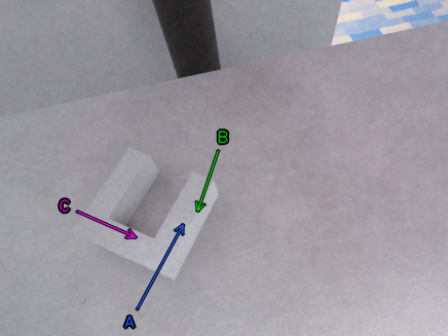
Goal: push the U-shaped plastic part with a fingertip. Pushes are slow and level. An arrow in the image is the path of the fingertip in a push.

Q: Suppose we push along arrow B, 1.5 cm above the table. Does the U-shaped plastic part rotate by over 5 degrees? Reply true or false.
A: true
